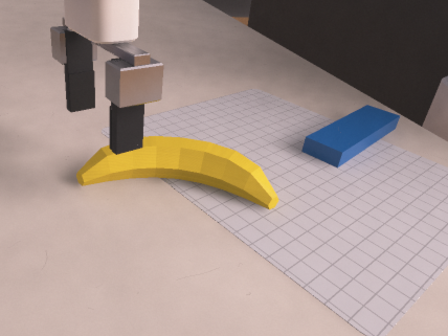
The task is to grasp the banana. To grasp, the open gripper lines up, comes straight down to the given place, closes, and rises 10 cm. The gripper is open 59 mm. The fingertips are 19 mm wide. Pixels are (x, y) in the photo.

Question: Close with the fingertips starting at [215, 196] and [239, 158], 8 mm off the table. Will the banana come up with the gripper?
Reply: Yes
